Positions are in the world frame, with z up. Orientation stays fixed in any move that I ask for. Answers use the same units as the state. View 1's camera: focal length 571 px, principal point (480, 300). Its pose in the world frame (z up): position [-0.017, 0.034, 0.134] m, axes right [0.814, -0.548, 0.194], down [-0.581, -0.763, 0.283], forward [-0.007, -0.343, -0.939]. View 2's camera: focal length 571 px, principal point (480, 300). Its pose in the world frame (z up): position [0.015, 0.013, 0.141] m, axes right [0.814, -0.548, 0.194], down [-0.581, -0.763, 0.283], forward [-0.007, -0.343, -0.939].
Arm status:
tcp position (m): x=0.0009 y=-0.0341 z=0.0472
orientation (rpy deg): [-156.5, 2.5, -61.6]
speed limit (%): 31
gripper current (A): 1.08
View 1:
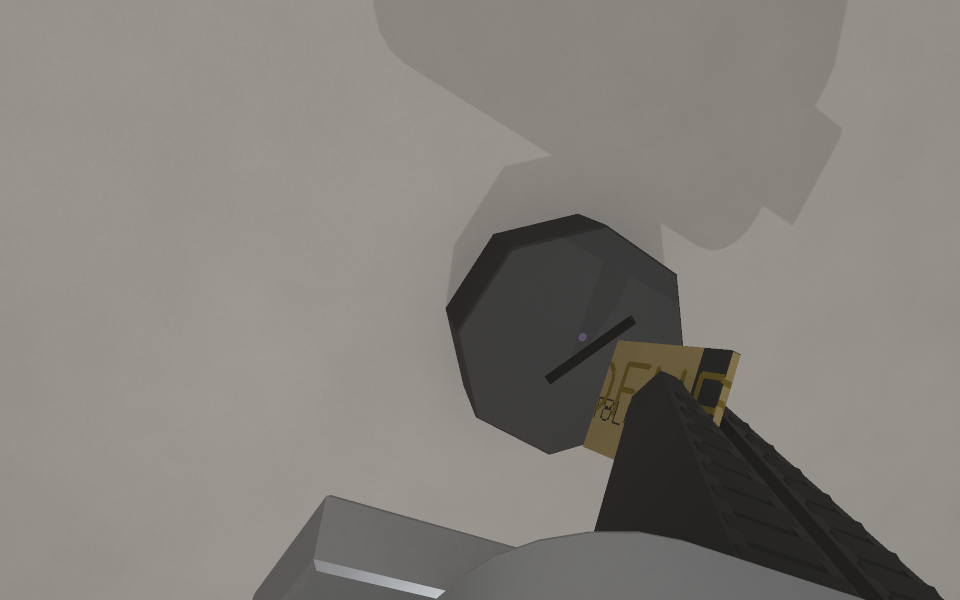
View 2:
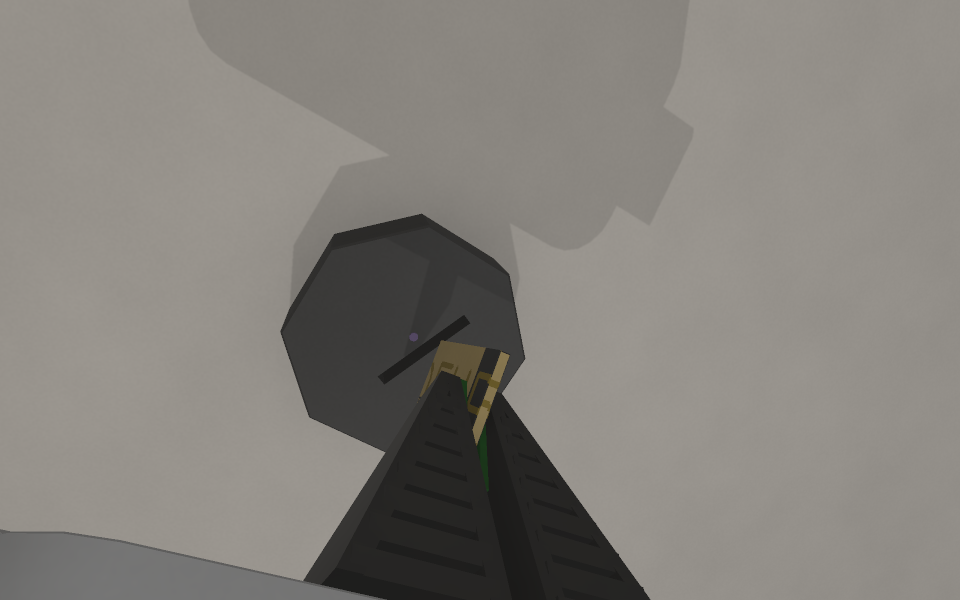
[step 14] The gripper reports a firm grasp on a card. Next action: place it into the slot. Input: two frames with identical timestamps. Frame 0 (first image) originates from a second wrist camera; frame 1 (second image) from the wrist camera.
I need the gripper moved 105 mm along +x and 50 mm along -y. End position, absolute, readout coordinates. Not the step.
x=0.1059 y=-0.0841 z=0.0472
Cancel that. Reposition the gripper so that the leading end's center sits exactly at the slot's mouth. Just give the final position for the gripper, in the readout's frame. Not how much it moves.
x=0.0050 y=-0.0300 z=0.0358
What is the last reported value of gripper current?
1.08 A
